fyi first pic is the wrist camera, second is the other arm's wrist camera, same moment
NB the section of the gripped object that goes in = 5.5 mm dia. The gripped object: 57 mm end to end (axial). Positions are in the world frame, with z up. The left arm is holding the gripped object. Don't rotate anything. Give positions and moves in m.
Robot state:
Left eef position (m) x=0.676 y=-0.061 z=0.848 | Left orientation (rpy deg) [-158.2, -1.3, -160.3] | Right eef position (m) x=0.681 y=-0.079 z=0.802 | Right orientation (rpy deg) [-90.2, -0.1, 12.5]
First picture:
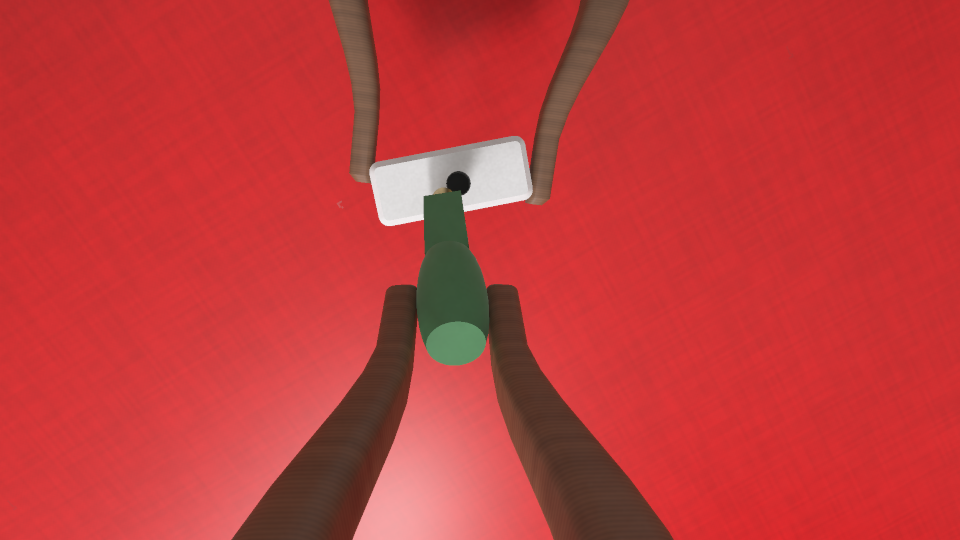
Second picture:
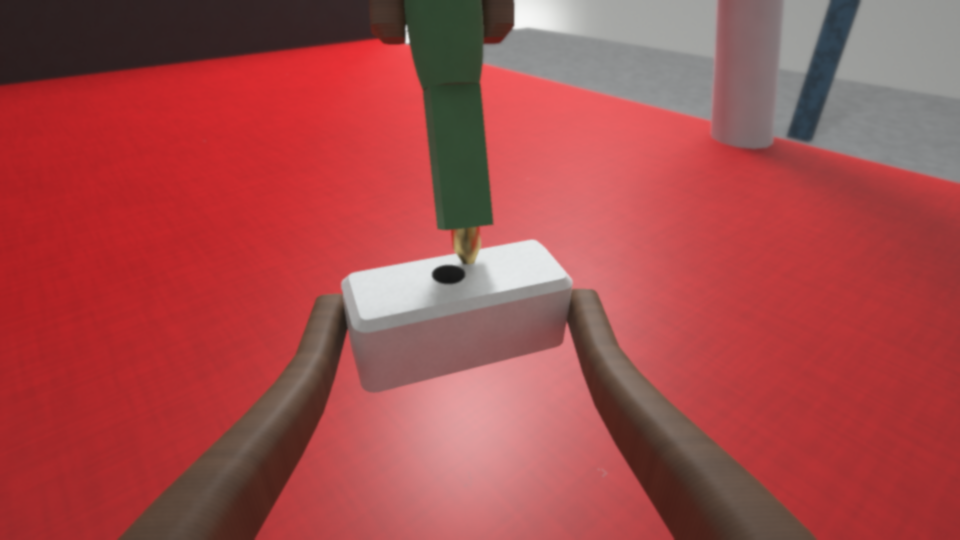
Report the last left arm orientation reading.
[-158.2, -1.3, -160.3]

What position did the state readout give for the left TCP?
x=0.676 y=-0.061 z=0.848
